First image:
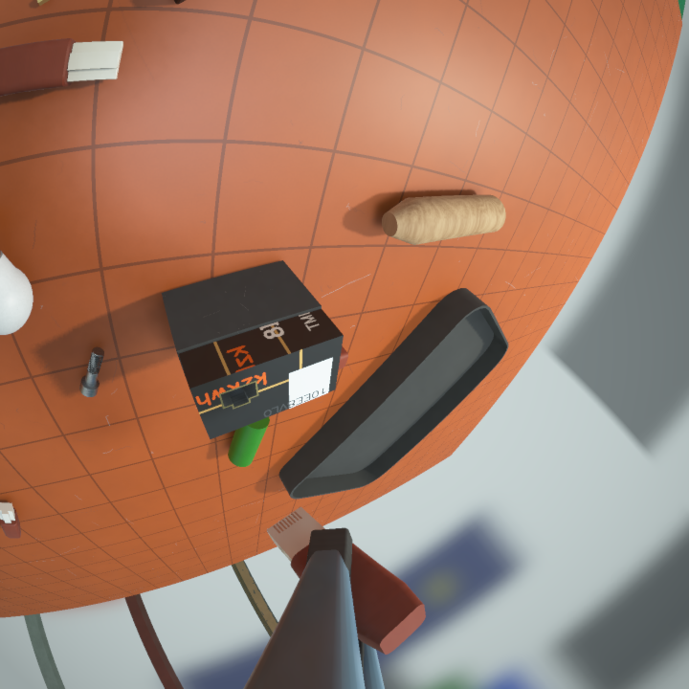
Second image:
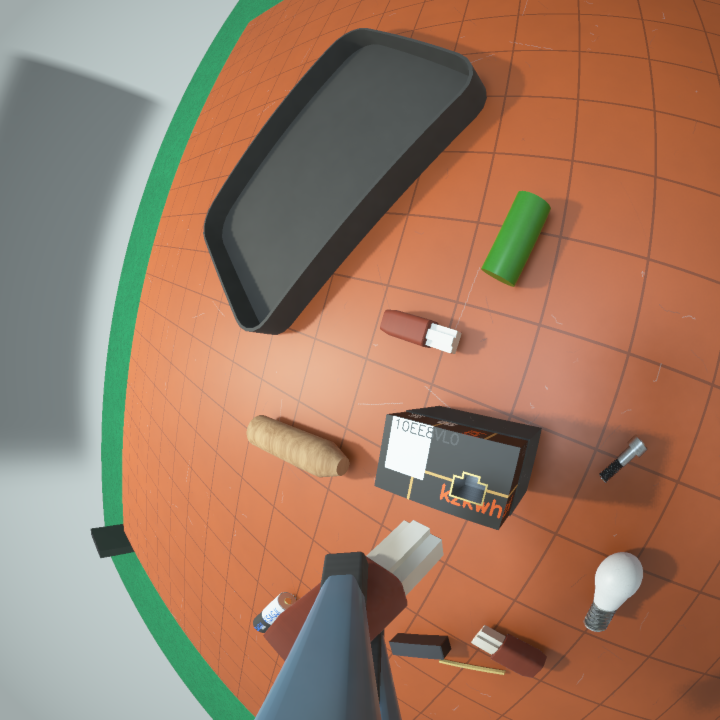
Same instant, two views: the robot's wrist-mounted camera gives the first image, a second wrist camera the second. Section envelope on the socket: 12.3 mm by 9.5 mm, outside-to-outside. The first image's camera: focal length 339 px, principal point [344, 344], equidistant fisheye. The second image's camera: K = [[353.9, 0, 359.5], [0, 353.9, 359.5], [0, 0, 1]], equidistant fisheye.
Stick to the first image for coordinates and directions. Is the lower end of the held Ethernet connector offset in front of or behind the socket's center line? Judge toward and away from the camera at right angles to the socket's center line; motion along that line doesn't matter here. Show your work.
The first image: leading end at [287, 524], socket at [239, 394]
The second image: leading end at [424, 537], socket at [467, 490]
Let g be the gap along the axis, d the offset away from the first image's camera, and s the offset to the right in the first image
s ≈ -5.0 mm
In the first image it looks 37.6 mm out along the axis: 0.8 g + 0.59 d + 0.02 s = 37.6
In the second image it looks 15.4 mm out along the axis: 0.42 g - 0.67 d + 0.61 s = 15.4
Solving: g = 46.1 mm, d = 1.4 mm
Answer: behind

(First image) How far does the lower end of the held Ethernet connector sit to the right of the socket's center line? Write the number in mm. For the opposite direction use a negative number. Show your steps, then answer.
Leading end at [287, 524], socket at [239, 394]
Gap along the axis ≈ 45.8 mm
Pushed straight in, it lands at [227, 403]
Its miss has a component of 14.7 px to the left
Scale that way ≈ 2.92 px/mm
Offset = 14.7 / 2.92 = 5.0 mm
Answer: -5.0

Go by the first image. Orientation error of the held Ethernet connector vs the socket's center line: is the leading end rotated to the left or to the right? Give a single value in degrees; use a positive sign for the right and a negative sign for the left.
-12

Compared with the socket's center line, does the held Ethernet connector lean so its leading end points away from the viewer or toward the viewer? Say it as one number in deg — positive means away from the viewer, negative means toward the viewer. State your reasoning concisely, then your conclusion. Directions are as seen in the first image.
If it were straight, the held Ethernet connector would be seen about 76° from end-on
It's seen about 48° from end-on
Its rear end leans 76 - 48 = 28° toward the viewer, so its leading end points away from the viewer
Answer: 28
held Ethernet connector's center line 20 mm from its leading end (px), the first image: [331, 568]
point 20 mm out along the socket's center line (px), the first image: [262, 442]
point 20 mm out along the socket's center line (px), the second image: [446, 507]
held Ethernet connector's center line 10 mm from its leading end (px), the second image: [397, 564]
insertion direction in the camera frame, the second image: [0.60, 0.06, 0.80]
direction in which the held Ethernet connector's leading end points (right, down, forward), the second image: [0.70, -0.41, 0.58]
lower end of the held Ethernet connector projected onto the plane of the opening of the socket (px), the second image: [481, 489]
